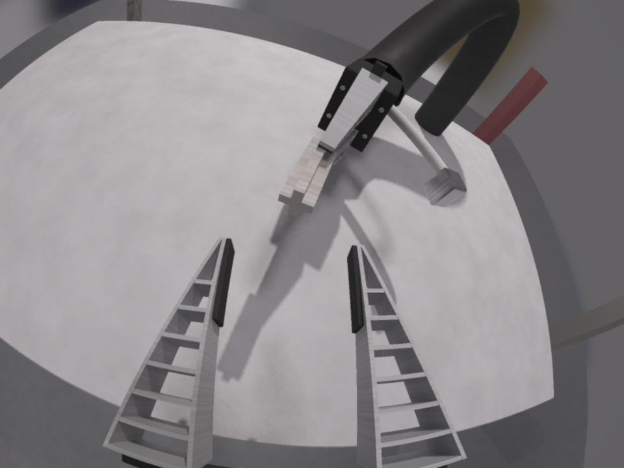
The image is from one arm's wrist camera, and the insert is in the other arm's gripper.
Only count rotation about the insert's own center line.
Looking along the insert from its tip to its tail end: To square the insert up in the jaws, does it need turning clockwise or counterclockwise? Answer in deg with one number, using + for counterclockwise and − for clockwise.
-7

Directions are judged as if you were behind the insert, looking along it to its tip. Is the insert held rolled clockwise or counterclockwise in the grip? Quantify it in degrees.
7° clockwise

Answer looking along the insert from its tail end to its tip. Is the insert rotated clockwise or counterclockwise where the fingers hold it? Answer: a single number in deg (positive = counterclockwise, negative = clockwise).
-7
